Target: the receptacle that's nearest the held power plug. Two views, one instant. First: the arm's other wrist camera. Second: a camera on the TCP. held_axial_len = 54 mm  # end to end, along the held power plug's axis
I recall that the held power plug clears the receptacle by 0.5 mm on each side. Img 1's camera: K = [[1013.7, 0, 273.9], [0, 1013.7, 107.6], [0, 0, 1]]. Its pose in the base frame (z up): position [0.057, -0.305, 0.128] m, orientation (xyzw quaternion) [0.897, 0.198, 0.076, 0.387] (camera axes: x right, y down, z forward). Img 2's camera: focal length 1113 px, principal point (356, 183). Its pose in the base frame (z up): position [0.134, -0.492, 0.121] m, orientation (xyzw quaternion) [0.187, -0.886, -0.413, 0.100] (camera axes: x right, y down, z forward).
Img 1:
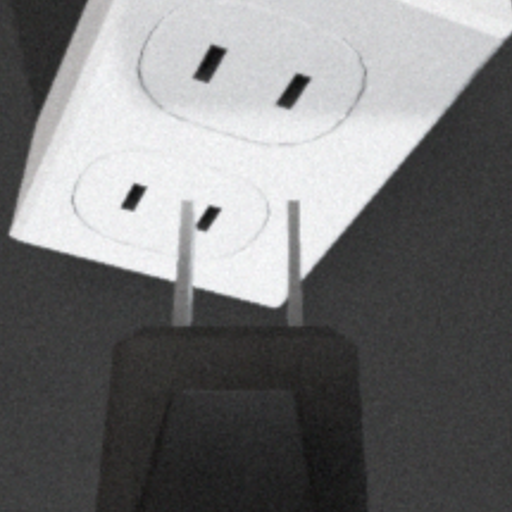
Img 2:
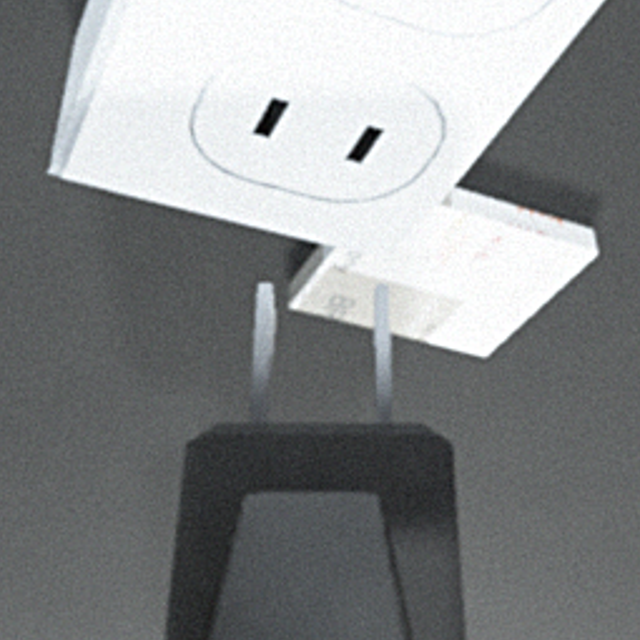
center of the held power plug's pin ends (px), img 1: (240, 213)
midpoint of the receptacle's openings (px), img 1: (252, 78)
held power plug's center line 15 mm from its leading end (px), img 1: (238, 321)
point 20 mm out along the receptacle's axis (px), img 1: (247, 189)
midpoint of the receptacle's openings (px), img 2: (318, 131)
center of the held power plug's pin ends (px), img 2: (323, 298)
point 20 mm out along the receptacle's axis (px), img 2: (318, 262)
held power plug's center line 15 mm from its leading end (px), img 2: (321, 418)
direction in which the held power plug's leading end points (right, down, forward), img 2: [0.00, -0.75, 0.66]
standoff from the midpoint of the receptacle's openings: 24.4 mm
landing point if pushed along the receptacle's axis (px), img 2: (323, 136)
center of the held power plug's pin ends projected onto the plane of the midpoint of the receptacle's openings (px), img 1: (247, 73)
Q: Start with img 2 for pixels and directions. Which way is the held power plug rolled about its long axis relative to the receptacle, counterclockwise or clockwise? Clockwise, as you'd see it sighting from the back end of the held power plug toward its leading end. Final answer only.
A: counterclockwise
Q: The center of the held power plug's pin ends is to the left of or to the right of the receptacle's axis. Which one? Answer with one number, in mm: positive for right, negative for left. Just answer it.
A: 0.6
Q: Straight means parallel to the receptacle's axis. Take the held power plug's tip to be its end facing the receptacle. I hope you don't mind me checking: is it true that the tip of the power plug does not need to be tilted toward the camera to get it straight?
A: No
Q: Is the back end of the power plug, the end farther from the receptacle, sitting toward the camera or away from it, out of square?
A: Toward the camera
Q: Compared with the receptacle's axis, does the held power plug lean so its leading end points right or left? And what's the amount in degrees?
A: 1° right
